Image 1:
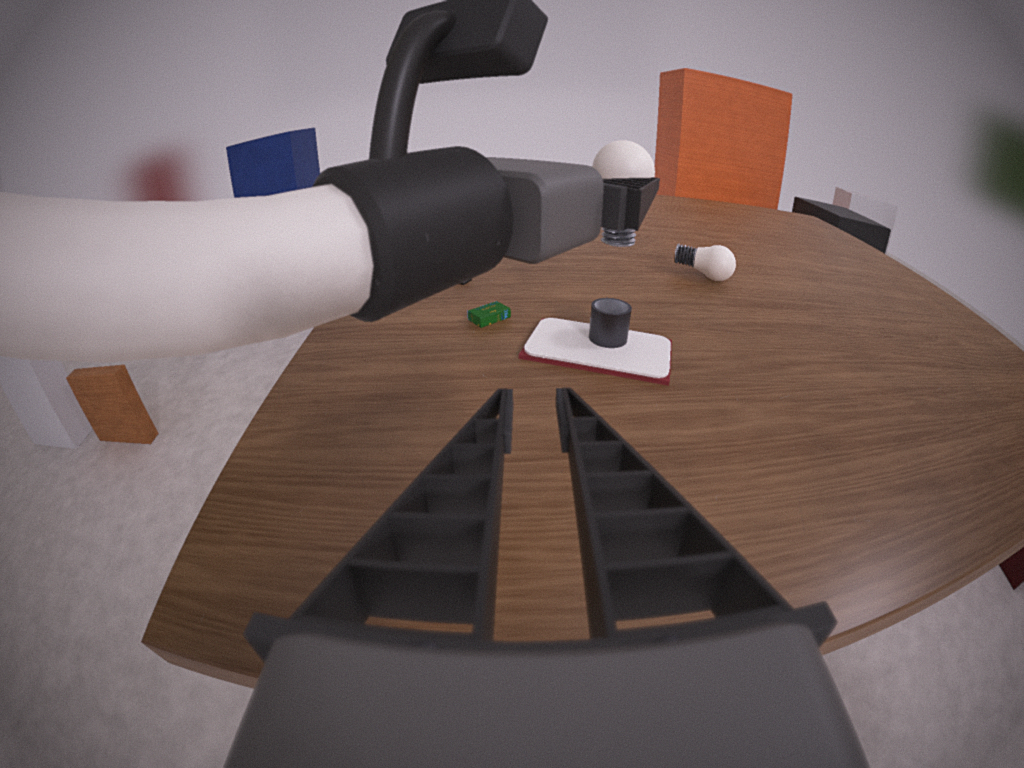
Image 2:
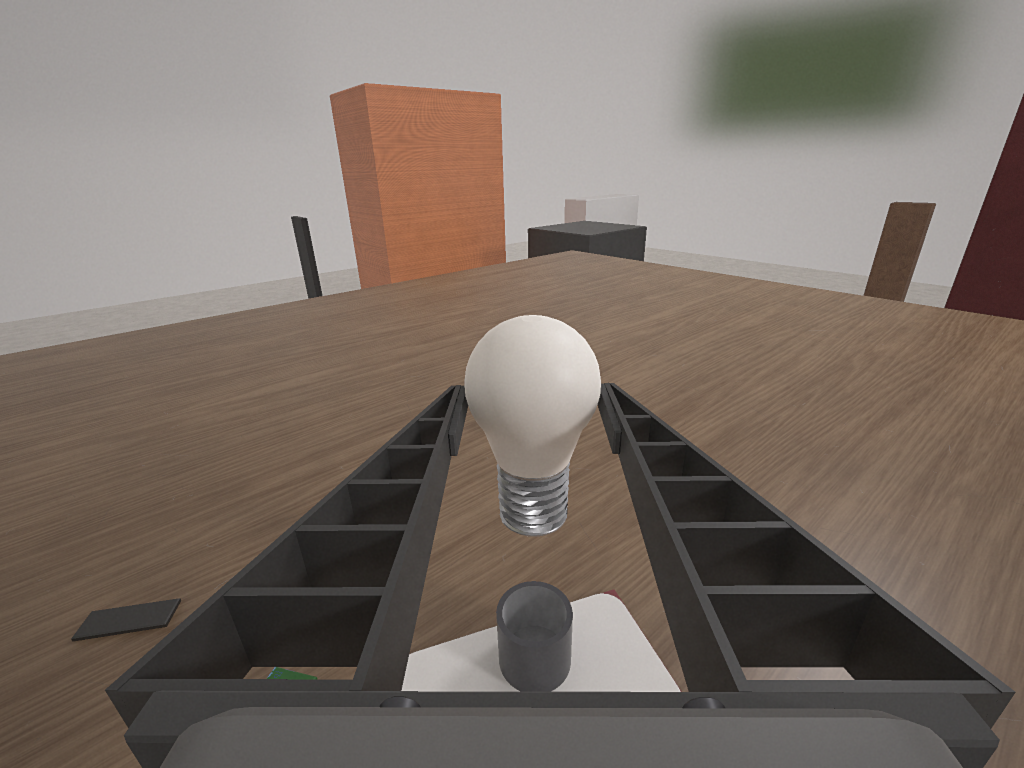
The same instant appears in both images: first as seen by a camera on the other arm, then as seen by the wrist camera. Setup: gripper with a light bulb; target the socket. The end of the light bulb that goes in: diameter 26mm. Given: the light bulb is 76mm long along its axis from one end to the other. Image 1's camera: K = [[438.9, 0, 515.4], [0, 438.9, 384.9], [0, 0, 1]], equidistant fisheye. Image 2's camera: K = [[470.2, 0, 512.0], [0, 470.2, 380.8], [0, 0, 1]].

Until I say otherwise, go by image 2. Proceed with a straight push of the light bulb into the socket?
Yes. It's lined up and straight, so slide it straight in.
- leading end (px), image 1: (617, 242)
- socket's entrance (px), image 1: (611, 305)
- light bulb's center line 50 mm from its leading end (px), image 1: (623, 176)
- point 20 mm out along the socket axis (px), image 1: (614, 282)
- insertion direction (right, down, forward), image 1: [0.01, 0.82, 0.57]
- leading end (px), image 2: (533, 514)
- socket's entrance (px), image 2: (534, 611)
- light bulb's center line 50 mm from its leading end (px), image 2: (532, 394)
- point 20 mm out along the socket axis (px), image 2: (534, 577)
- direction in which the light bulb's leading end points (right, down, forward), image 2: [0.03, 0.91, 0.42]
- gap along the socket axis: 52.1 mm
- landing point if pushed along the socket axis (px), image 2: (534, 611)
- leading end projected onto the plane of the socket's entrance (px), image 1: (611, 305)
